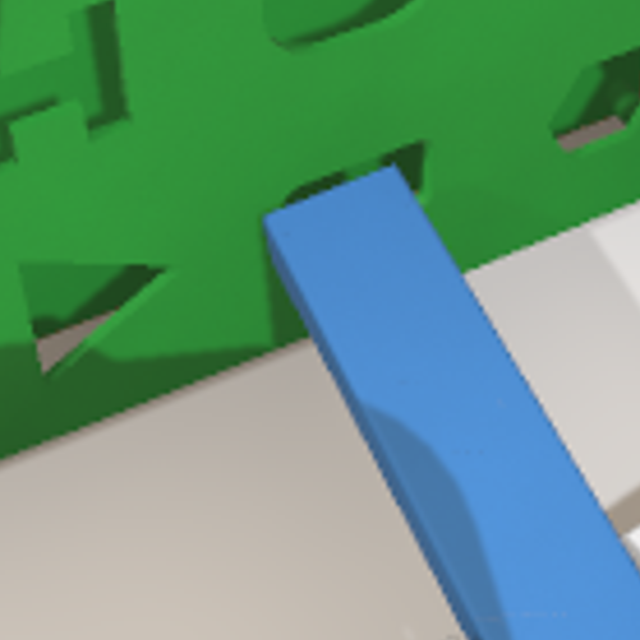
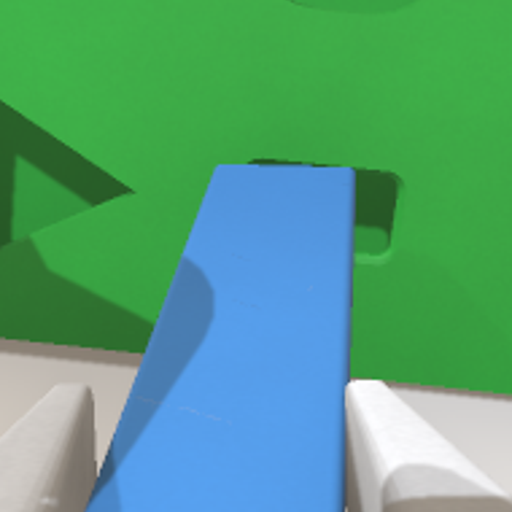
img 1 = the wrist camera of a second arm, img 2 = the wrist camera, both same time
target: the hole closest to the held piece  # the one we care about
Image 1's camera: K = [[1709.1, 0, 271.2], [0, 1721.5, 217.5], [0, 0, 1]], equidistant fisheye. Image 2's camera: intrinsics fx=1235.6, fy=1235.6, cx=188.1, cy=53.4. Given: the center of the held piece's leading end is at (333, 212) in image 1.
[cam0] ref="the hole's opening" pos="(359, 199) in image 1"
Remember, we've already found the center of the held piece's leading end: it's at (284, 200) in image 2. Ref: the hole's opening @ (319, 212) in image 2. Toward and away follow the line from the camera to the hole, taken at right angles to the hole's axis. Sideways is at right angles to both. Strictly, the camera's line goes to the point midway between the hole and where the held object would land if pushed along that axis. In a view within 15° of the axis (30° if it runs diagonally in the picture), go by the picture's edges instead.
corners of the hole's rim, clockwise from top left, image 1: (288, 195), (428, 141), (426, 203), (291, 256)
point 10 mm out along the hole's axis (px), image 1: (393, 246)
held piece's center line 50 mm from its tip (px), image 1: (488, 491)
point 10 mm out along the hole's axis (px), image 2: (322, 238)
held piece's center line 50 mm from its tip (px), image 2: (252, 363)
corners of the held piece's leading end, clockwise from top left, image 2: (218, 166), (352, 169), (351, 234), (219, 229)
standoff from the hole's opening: 2.3 mm
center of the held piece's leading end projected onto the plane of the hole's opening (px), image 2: (284, 194)
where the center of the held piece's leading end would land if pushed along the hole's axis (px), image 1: (325, 202)
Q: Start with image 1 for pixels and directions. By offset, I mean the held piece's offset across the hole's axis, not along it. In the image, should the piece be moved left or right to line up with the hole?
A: Right
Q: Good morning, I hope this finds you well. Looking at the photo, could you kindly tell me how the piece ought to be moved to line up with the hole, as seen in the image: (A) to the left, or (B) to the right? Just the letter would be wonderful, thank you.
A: B
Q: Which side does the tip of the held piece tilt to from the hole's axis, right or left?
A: right
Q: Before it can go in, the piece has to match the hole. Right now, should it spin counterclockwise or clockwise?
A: clockwise
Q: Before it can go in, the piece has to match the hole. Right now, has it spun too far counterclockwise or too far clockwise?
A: counterclockwise
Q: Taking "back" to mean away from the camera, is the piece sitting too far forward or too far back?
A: too far forward
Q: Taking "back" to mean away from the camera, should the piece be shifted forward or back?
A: back
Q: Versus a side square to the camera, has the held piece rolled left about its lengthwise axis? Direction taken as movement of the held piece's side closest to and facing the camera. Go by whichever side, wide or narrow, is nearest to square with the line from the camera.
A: no
